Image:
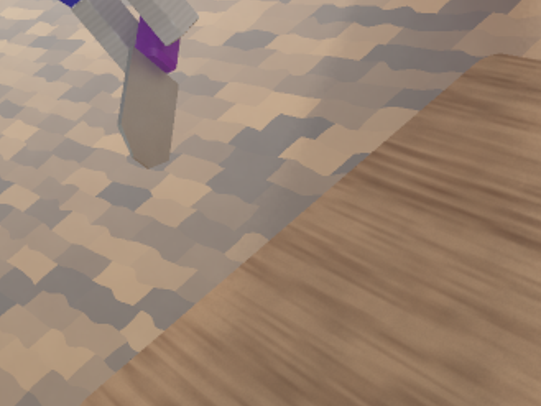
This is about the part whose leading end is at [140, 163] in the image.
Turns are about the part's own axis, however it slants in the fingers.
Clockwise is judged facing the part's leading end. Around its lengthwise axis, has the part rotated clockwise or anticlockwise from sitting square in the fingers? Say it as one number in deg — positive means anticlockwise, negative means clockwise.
-13.1
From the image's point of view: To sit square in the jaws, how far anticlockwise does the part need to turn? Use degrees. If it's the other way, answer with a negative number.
13.1
